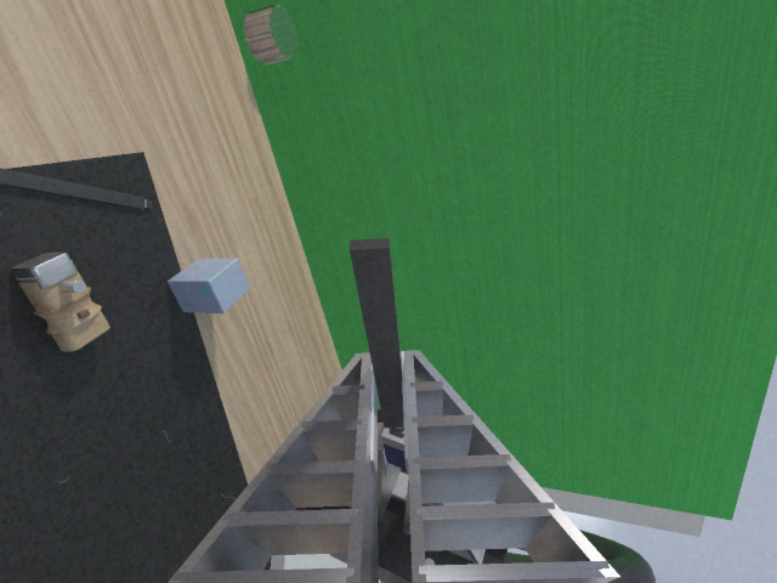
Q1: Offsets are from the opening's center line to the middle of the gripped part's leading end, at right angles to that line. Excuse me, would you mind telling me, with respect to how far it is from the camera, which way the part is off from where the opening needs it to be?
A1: Too near the camera
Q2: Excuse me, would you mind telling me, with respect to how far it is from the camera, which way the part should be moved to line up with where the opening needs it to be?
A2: Farther from the camera
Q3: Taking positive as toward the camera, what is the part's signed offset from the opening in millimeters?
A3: +1 mm
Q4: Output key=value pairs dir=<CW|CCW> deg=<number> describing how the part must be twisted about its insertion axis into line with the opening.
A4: dir=CW deg=23
